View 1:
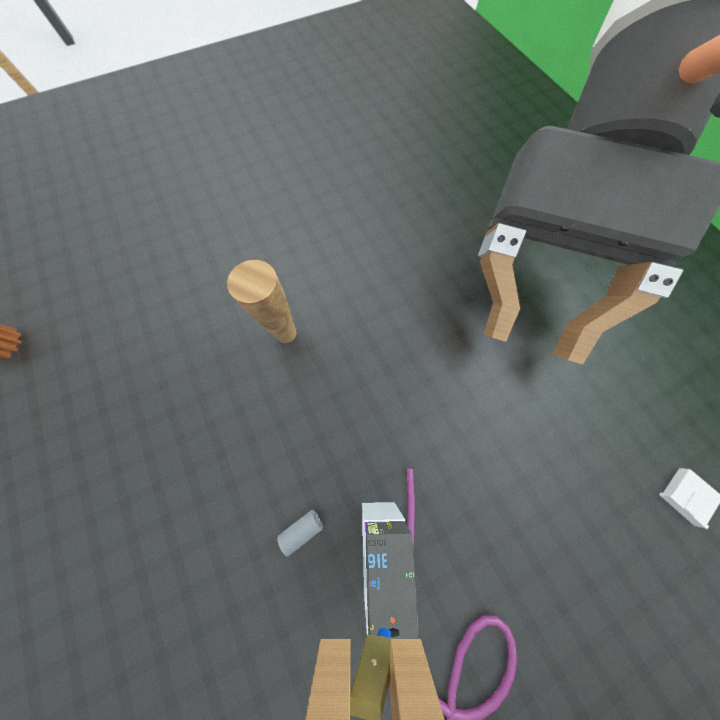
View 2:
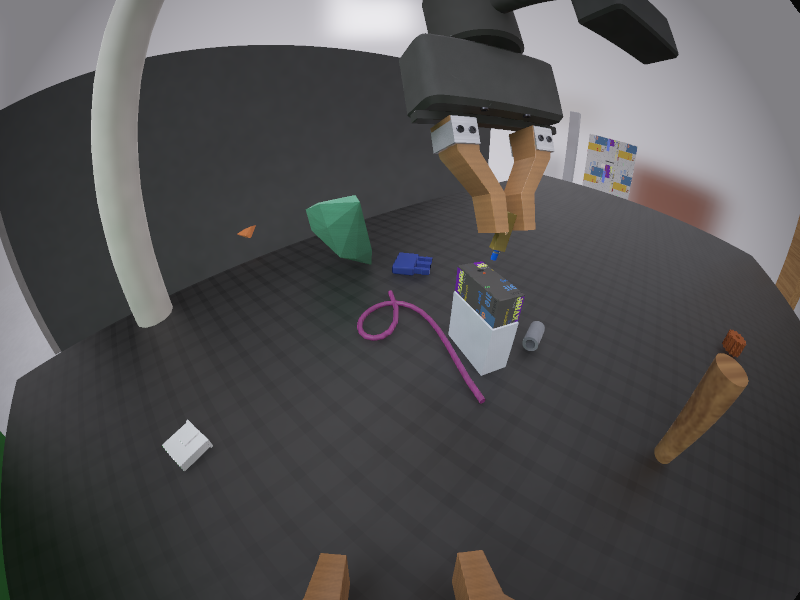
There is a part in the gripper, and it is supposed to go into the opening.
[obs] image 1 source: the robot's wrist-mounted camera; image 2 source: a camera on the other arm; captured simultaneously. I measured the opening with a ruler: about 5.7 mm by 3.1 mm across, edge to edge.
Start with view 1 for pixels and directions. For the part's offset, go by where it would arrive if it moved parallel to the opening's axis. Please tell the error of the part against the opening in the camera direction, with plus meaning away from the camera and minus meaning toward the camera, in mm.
-7 mm

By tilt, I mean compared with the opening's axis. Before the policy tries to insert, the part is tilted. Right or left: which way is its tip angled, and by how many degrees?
Right, 16 degrees

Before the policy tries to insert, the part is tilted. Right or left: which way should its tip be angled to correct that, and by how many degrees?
Left, 16 degrees

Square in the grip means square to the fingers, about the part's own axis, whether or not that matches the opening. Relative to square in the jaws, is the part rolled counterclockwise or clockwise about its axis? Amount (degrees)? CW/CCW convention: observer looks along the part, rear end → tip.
0°
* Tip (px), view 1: (384, 631)
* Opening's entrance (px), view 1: (393, 632)
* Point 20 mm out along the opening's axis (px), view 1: (400, 670)
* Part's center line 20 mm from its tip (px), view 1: (374, 671)
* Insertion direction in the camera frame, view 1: [0.00, 0.30, 0.95]
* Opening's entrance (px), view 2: (480, 270)
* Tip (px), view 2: (493, 259)
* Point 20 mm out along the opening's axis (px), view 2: (484, 243)
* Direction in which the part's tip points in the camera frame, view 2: [-0.25, 0.85, 0.46]
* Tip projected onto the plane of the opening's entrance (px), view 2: (490, 273)
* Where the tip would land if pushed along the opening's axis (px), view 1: (382, 615)
